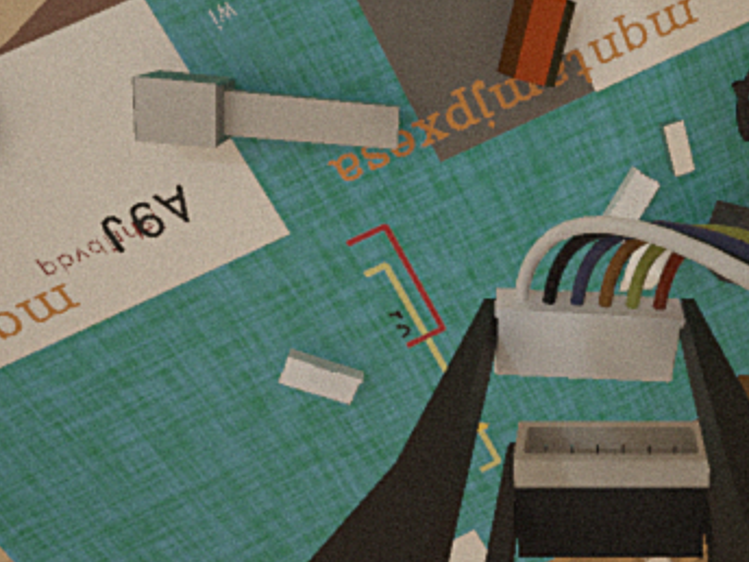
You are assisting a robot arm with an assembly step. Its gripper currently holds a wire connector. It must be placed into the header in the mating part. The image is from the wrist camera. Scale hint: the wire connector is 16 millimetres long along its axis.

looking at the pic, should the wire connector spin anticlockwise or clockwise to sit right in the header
clockwise

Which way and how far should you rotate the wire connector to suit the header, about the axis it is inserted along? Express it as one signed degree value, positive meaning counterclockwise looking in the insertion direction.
-6°

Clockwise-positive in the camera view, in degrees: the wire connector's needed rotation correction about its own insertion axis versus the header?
6°

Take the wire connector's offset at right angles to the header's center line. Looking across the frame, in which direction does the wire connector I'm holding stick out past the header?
To the left.

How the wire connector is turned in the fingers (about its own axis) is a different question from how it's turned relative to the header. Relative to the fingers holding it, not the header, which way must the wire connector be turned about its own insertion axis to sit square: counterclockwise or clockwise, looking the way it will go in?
Clockwise

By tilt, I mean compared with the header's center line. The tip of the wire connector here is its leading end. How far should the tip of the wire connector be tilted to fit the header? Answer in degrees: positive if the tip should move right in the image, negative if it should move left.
+7°
